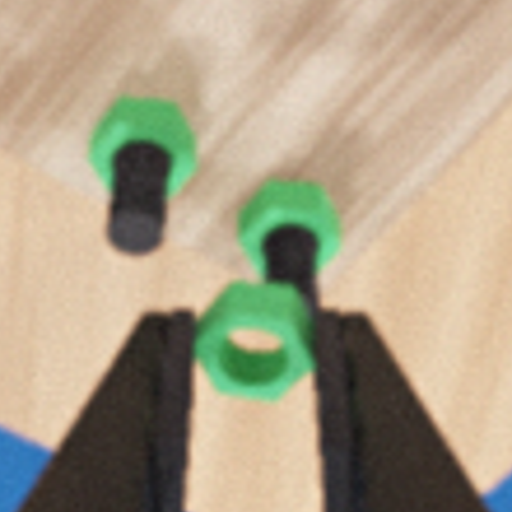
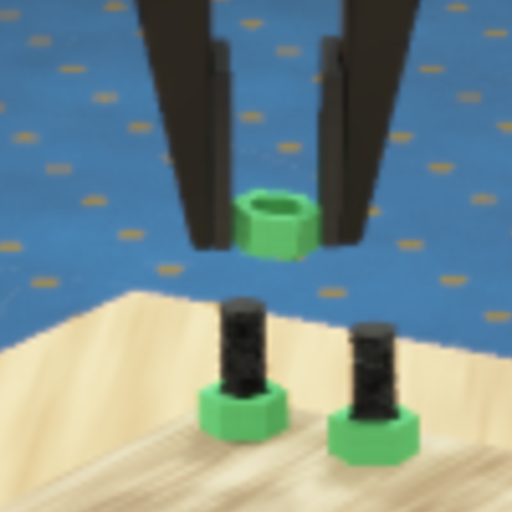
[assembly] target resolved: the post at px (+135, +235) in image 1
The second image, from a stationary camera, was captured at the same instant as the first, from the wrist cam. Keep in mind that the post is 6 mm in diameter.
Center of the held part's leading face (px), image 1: (258,322)
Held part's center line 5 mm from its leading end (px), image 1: (252,358)
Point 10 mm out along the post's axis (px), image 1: (128,307)
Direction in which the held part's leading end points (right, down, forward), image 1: [0.09, -0.52, 0.85]
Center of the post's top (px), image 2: (373,328)
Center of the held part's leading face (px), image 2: (273,245)
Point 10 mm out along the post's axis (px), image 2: (372,248)
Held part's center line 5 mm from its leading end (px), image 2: (277,206)
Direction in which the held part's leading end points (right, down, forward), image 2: [-0.16, 0.91, 0.38]
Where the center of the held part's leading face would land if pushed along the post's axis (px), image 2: (274,326)
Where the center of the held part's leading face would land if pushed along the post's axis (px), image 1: (258,248)
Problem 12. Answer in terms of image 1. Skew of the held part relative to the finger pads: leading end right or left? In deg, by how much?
6° right
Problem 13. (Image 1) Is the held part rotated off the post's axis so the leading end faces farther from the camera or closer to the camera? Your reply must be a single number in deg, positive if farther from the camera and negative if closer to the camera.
+4
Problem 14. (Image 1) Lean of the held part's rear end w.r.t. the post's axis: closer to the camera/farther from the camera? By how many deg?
4° closer
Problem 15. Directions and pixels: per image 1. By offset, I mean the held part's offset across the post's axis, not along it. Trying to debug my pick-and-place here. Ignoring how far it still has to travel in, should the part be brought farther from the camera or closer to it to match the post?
Closer
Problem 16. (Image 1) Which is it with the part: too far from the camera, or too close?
Too far from the camera, 1 mm.
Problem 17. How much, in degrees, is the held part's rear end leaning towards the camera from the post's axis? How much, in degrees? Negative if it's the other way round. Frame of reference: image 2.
+4
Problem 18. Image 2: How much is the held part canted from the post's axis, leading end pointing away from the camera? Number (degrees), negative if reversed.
+4
